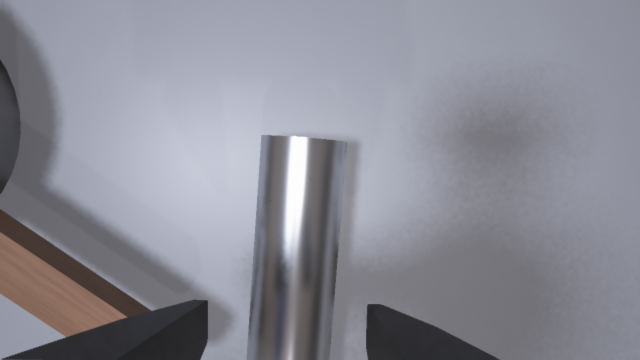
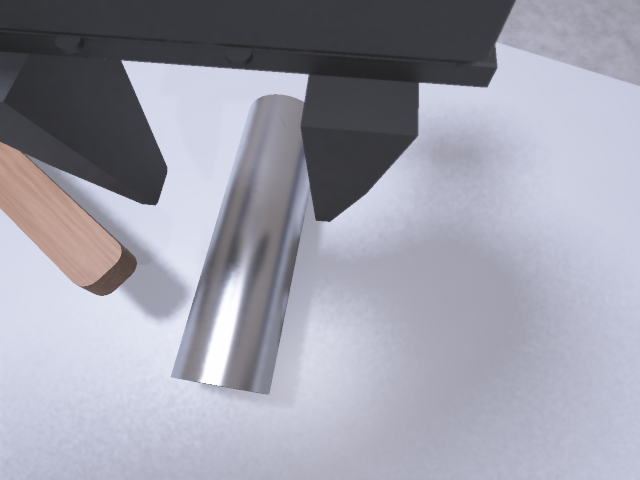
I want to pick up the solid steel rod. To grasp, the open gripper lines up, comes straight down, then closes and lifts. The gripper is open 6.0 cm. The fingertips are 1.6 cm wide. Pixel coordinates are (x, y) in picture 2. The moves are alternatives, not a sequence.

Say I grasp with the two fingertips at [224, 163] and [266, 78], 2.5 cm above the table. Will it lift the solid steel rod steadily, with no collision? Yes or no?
No

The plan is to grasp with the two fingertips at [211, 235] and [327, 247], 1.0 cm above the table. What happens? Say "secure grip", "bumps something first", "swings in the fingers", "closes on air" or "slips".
secure grip
